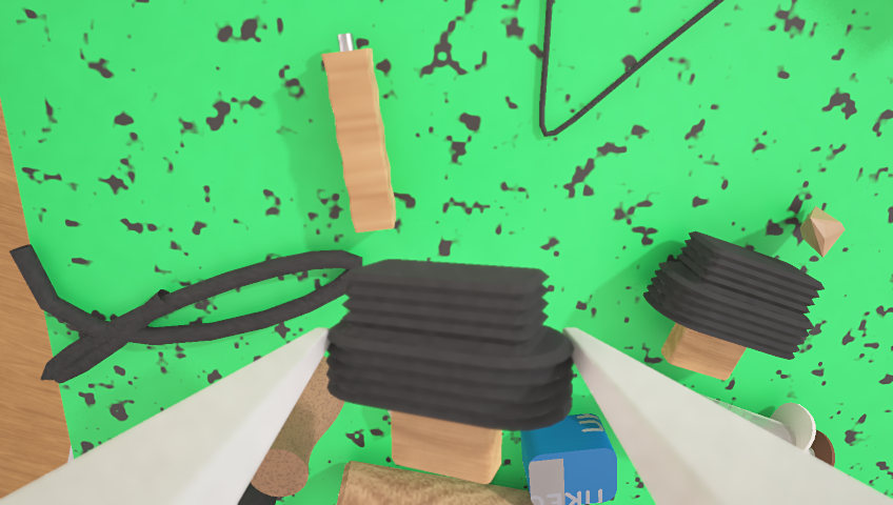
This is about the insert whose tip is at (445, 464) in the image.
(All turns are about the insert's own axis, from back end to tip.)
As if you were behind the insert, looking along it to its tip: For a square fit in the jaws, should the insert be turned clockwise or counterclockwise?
Counterclockwise
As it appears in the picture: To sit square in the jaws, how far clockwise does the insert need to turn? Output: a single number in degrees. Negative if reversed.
-22
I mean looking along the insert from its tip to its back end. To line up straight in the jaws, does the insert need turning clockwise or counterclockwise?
Clockwise
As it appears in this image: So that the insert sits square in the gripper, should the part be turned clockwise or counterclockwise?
Counterclockwise
